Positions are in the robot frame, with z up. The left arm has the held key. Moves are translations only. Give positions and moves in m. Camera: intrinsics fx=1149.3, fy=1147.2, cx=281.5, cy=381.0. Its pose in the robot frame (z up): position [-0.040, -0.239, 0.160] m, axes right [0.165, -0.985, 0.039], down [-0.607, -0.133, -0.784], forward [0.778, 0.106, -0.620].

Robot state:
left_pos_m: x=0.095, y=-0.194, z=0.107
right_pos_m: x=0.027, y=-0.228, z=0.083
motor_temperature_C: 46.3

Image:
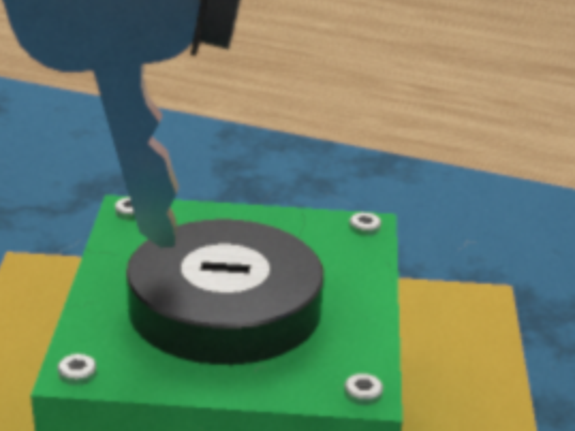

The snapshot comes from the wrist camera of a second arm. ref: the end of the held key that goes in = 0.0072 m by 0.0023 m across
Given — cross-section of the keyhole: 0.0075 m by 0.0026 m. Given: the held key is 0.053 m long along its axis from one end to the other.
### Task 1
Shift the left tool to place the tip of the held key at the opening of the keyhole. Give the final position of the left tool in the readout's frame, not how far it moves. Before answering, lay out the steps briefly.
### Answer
Now at x=0.095, y=-0.194, z=0.107
Move by x=0.003, y=-0.008, z=-0.005
x: 0.095 + 0.003 = 0.098
y: -0.194 - 0.008 = -0.202
z: 0.107 - 0.005 = 0.102
=> x=0.098, y=-0.202, z=0.102

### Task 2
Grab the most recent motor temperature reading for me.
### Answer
46.3 C
